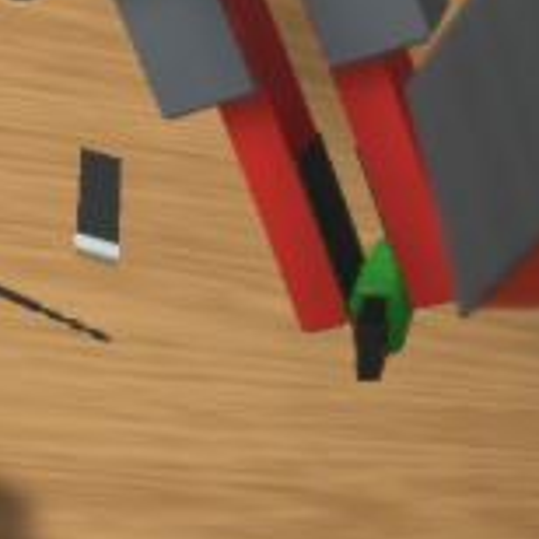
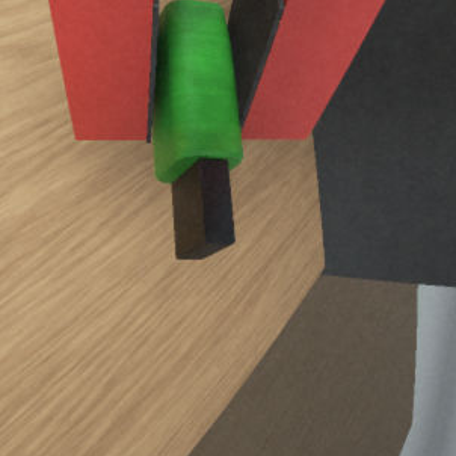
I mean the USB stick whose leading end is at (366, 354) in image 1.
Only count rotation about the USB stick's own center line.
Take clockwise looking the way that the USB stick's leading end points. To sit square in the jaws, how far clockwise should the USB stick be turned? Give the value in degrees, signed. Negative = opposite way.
16
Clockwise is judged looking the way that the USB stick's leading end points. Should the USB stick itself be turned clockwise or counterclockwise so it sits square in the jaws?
Clockwise
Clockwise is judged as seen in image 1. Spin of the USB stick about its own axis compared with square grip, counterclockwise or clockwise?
Clockwise
